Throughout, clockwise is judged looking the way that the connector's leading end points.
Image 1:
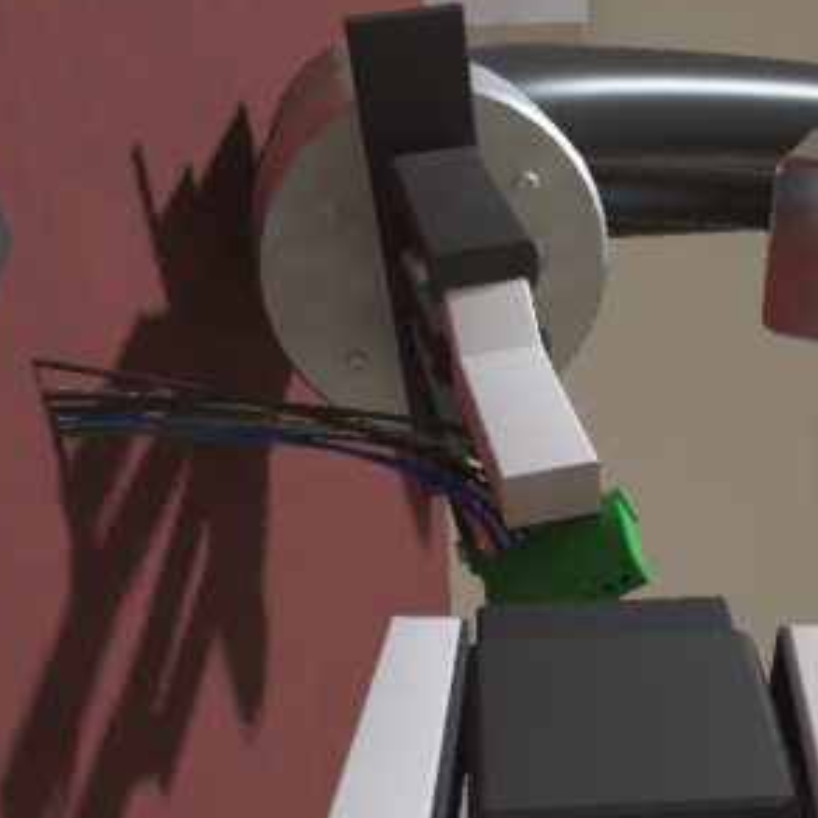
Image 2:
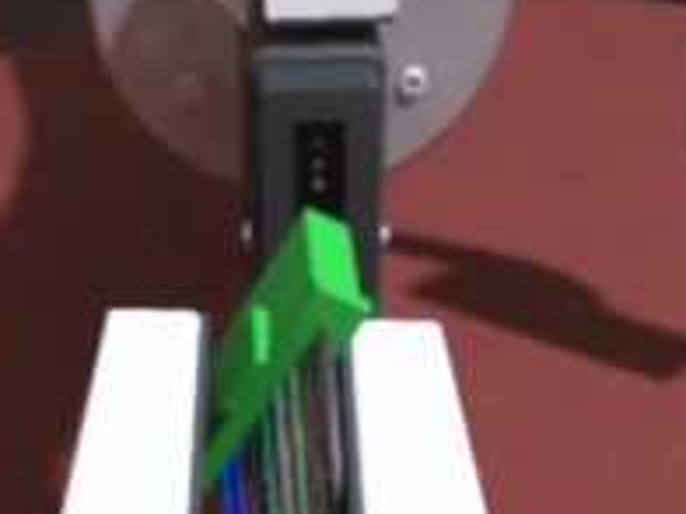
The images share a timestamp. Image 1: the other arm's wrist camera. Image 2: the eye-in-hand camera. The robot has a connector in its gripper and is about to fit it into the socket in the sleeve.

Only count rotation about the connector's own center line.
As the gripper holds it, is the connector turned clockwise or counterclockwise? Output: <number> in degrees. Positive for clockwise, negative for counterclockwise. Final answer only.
26

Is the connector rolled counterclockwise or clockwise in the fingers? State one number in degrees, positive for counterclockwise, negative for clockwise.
-26

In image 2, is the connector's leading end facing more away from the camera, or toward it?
Away
